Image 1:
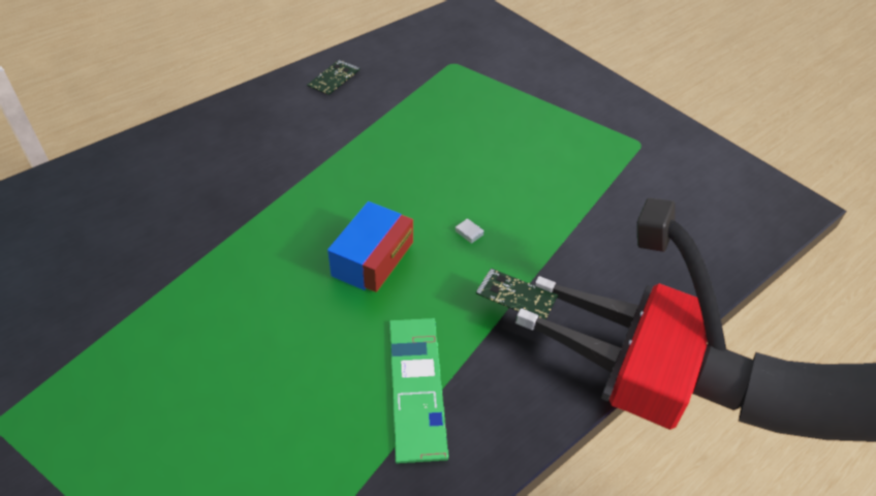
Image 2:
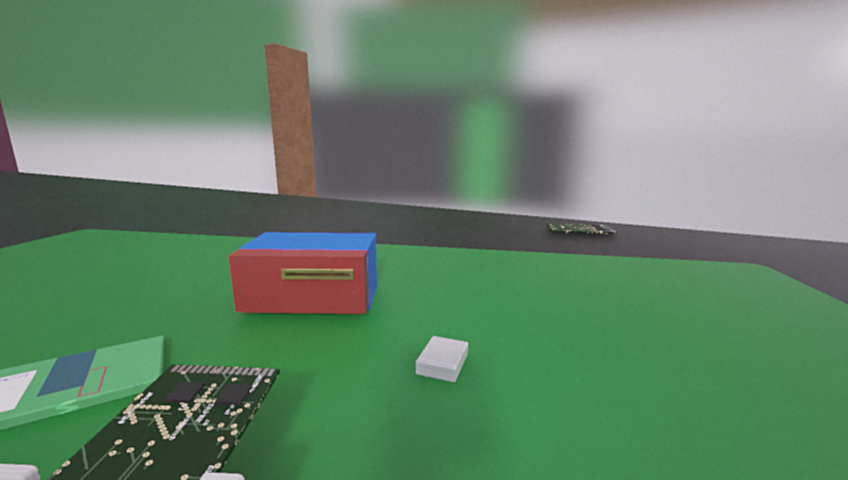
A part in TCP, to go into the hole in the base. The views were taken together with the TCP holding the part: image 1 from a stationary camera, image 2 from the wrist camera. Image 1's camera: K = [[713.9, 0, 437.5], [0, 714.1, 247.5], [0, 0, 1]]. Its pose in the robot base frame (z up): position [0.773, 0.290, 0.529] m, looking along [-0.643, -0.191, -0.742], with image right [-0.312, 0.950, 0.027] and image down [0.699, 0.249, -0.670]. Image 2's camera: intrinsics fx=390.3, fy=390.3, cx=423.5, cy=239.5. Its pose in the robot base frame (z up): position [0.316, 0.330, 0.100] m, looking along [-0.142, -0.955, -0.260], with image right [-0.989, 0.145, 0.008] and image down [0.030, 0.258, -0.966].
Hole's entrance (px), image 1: (402, 243)
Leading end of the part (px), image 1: (483, 280)
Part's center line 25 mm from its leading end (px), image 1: (508, 291)
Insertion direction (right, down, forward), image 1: [-0.89, -0.35, 0.29]
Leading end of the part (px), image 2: (226, 368)
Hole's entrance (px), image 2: (317, 274)
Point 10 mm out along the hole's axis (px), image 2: (311, 281)
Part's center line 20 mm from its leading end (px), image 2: (190, 411)
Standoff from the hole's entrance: 0.0872 m
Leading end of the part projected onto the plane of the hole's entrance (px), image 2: (307, 274)
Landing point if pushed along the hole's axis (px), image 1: (399, 246)
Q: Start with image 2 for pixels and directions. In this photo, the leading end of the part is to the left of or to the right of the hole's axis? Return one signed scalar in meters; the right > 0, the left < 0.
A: -0.0053
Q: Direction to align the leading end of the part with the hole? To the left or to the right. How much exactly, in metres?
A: 0.0053 m right
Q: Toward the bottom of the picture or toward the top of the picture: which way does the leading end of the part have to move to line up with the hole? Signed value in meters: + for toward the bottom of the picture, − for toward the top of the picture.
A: 0.0001
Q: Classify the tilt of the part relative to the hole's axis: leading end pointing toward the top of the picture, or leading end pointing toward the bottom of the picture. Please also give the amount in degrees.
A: 1 degree up
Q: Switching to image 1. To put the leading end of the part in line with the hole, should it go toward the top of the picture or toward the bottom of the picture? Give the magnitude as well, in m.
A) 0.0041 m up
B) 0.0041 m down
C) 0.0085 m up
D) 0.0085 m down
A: A
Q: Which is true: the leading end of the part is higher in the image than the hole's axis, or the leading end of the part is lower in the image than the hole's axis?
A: Lower
